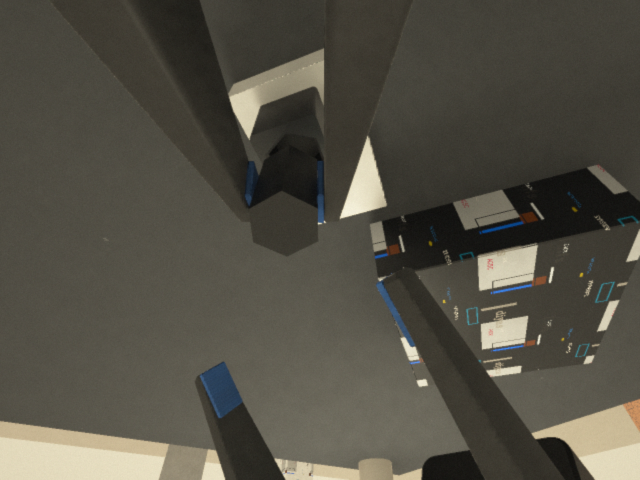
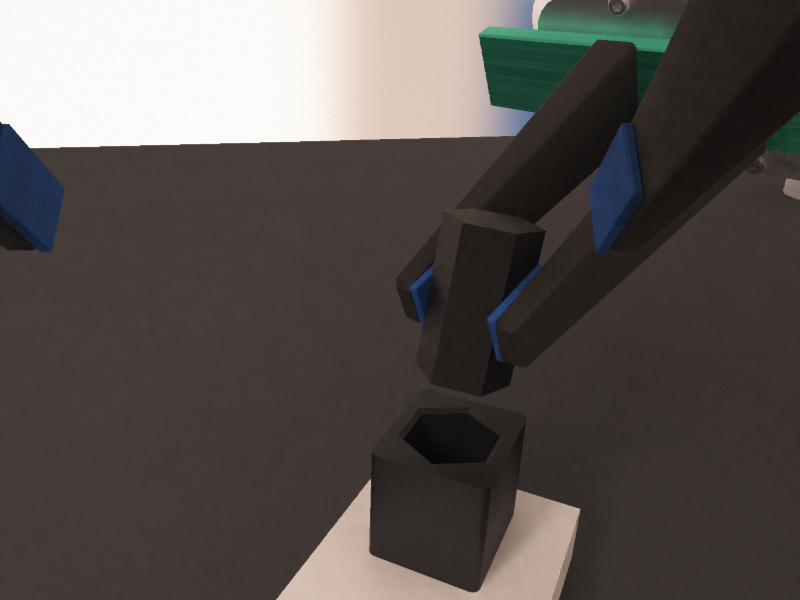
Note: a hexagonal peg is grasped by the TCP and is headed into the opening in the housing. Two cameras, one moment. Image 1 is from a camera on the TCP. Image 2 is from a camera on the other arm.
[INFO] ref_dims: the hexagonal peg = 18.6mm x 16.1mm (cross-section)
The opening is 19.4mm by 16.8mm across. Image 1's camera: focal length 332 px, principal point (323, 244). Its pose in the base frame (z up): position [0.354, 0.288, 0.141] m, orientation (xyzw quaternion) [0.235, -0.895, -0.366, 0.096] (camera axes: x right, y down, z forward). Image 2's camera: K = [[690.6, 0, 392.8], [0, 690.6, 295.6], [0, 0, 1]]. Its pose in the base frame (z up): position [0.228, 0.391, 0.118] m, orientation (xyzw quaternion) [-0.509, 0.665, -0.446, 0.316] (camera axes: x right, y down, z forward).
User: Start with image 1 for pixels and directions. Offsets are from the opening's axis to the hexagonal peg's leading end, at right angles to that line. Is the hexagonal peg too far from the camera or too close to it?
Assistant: Too close to the camera, by 2.3 mm.
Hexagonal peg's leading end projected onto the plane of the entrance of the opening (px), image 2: (457, 427)
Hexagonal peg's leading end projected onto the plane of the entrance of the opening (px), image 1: (293, 153)
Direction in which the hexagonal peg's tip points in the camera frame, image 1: [-0.02, -0.58, 0.81]
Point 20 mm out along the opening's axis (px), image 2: (459, 343)
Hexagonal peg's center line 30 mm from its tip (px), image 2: (493, 222)
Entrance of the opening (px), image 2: (452, 433)
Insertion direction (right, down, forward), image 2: [-0.03, 0.91, 0.40]
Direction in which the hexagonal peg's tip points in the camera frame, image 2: [-0.16, 0.94, 0.31]
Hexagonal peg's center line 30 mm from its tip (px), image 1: (284, 224)
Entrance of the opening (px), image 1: (296, 160)
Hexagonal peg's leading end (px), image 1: (291, 173)

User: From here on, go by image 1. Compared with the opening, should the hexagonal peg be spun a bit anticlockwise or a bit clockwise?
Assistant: anticlockwise
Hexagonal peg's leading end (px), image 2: (462, 374)

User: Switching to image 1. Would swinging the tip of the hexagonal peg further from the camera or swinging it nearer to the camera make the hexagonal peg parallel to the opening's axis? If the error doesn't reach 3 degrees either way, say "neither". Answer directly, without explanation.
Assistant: Nearer

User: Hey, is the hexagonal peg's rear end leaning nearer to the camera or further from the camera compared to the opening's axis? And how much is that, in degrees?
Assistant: Nearer, 9 degrees
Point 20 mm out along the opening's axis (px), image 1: (292, 194)
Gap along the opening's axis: 12.2 mm
